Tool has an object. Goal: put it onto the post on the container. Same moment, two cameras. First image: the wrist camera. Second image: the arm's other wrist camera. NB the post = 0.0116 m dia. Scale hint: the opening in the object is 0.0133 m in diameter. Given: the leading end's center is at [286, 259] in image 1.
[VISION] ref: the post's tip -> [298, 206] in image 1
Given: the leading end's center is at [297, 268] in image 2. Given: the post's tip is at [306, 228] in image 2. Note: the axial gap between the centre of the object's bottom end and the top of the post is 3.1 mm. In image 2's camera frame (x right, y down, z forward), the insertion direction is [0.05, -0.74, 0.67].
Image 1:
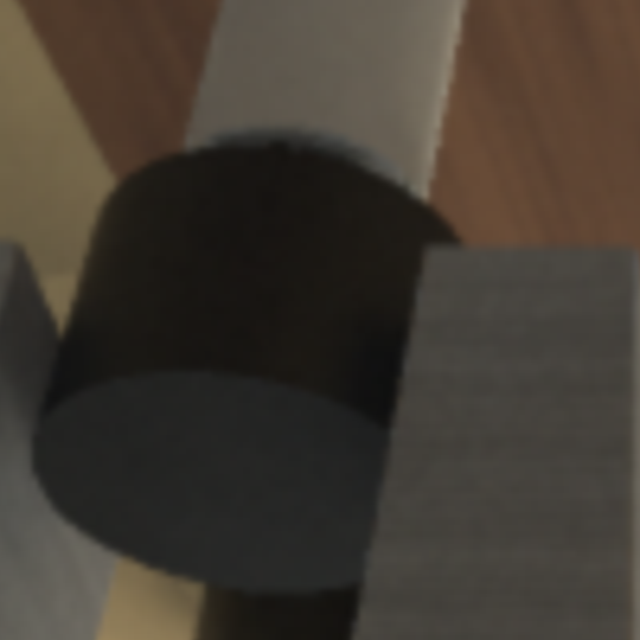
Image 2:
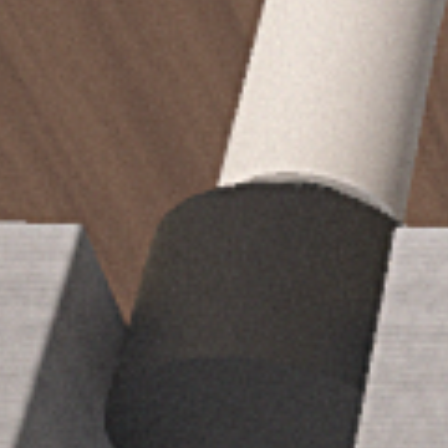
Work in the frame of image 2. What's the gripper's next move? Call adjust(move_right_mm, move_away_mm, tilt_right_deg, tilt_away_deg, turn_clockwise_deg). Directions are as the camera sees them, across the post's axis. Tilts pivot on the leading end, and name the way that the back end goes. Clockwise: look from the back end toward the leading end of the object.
adjust(0.0, 0.1, 0, 0, 0)
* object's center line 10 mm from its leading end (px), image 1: [245, 442]
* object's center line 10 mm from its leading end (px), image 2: [266, 408]
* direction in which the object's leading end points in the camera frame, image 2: [0.05, -0.74, 0.67]
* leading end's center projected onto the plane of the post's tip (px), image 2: [306, 227]
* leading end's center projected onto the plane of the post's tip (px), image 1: [298, 207]
